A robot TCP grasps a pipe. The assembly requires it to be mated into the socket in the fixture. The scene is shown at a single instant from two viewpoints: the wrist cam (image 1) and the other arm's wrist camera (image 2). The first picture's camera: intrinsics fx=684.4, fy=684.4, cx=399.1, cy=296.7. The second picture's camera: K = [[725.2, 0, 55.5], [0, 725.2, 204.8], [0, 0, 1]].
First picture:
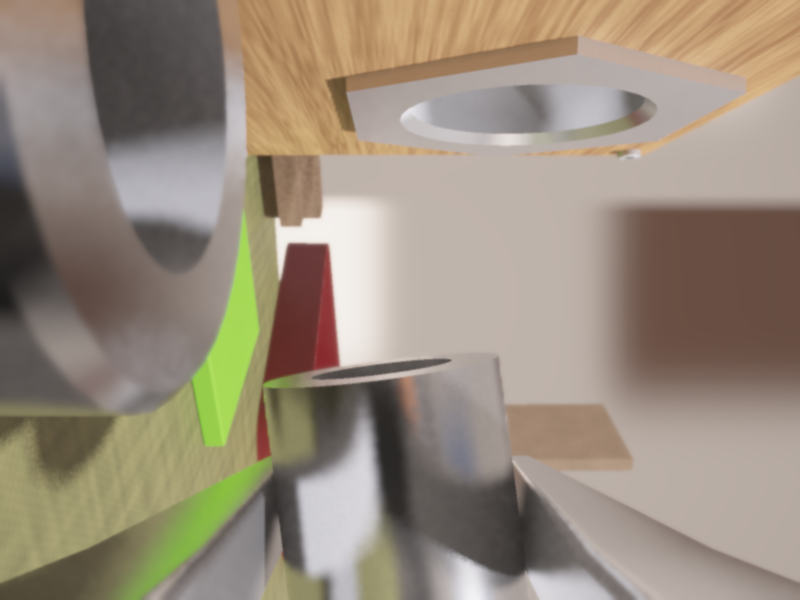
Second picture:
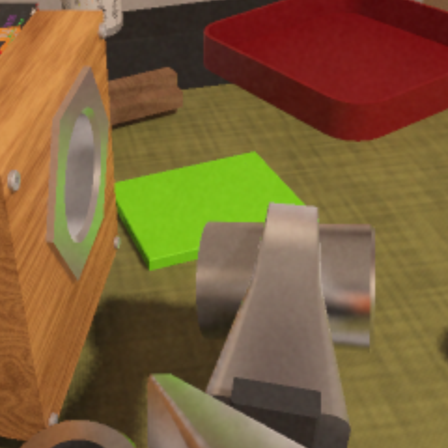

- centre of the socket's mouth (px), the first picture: (524, 120)
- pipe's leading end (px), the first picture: (381, 368)
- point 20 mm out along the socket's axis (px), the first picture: (524, 229)
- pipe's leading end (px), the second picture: (208, 279)
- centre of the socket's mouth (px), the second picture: (84, 175)
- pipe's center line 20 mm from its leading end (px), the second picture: (272, 283)
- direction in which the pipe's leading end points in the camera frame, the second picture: [-0.92, -0.01, 0.39]
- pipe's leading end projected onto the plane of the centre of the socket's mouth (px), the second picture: (78, 264)
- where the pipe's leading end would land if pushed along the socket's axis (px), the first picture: (381, 96)

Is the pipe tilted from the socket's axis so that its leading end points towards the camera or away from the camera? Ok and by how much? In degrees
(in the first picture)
2° away

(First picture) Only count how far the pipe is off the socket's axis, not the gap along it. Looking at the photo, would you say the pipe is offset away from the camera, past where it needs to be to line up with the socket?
No

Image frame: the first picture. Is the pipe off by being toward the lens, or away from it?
Toward the lens, 18 mm.

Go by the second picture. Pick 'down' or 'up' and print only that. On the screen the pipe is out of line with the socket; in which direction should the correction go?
up

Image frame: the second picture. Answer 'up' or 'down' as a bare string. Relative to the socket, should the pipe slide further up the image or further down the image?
up
